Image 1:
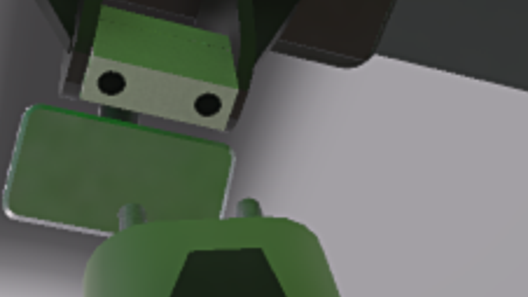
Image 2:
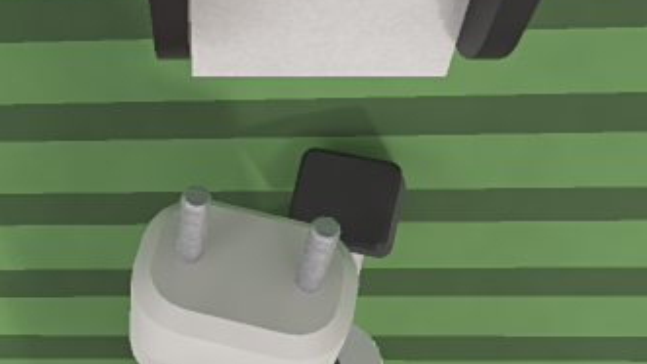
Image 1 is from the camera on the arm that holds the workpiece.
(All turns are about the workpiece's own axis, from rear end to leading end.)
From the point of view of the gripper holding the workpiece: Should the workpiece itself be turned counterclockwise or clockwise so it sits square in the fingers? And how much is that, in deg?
counterclockwise, 6 degrees
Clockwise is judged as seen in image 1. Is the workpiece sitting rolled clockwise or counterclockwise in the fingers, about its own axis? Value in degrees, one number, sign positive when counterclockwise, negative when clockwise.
-6
